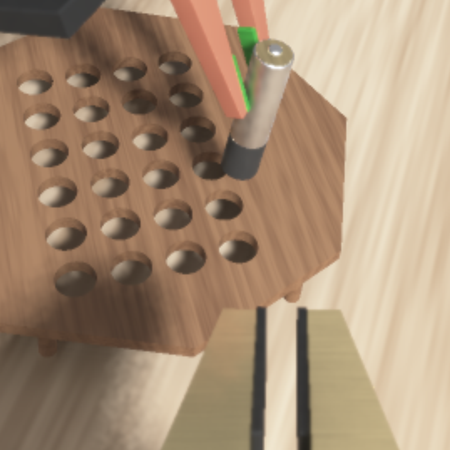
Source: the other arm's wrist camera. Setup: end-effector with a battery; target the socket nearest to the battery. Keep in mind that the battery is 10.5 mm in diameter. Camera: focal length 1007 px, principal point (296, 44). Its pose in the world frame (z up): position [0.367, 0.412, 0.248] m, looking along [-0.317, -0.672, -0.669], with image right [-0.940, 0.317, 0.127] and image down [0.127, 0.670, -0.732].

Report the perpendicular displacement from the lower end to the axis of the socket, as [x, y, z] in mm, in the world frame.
[2.4, -1.8, 0.0]
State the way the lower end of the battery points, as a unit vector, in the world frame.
[0.11, -0.02, -0.99]
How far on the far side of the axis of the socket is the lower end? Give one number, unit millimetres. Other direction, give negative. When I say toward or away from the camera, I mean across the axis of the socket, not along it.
-0.8
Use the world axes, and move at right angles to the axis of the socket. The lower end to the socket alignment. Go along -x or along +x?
+x
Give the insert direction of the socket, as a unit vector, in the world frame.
[0.00, 0.00, -1.00]
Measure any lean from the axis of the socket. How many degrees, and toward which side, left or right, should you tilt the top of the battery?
6 degrees, left
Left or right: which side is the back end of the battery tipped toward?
Right
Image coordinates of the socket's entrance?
(223, 204)
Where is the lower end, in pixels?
(239, 166)
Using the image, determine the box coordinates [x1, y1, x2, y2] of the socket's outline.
[204, 189, 243, 220]
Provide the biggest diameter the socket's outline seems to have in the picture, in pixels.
39 px
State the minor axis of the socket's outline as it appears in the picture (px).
30 px
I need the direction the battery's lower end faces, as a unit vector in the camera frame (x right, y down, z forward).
[-0.24, 0.72, 0.65]
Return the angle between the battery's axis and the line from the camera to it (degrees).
42°
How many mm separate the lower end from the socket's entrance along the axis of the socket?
18.6 mm
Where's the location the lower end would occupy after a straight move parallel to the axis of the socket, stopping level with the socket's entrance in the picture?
(233, 208)
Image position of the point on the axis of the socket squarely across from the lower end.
(229, 162)
